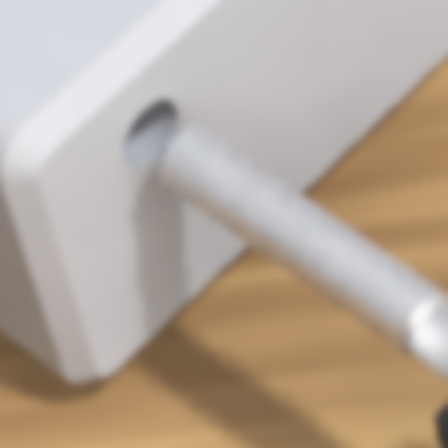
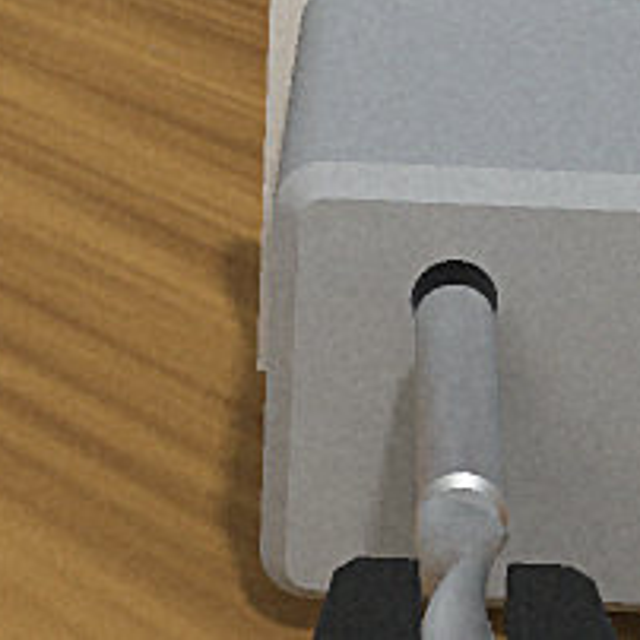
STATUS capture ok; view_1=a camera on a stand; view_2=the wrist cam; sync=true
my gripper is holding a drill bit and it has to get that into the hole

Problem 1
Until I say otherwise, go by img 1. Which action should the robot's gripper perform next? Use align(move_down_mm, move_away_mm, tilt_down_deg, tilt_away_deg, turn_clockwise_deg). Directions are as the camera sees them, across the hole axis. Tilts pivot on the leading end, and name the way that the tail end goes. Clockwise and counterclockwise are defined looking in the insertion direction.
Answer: align(0.0, 0.2, 0, 0, 0)
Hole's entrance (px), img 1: (150, 133)
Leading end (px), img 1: (178, 152)
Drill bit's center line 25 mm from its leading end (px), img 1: (422, 320)
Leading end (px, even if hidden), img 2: (454, 318)
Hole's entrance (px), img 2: (454, 300)
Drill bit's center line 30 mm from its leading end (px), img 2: (462, 559)
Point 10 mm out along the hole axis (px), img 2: (456, 368)
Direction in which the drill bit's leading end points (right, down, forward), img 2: [-0.01, -0.23, 0.97]
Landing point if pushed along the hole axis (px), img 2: (453, 298)
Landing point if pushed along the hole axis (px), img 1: (149, 132)
